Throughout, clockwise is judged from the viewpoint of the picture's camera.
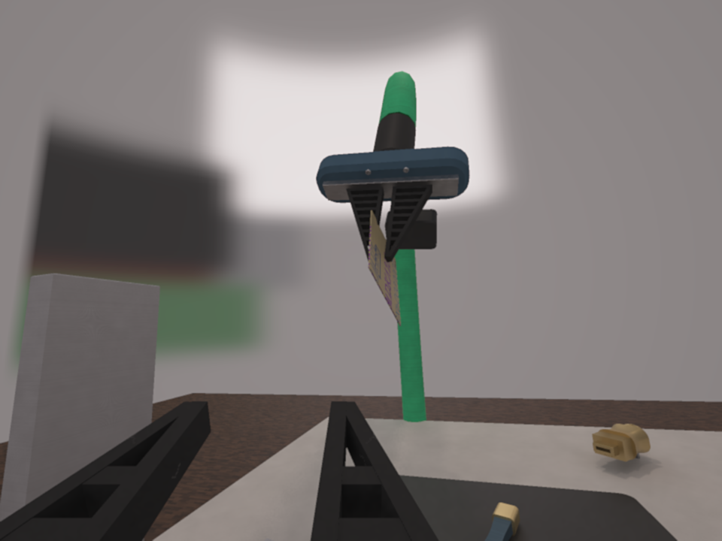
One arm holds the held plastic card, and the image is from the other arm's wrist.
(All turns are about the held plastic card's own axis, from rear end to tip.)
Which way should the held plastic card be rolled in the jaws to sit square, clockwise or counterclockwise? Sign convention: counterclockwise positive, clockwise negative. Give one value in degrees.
-18.2
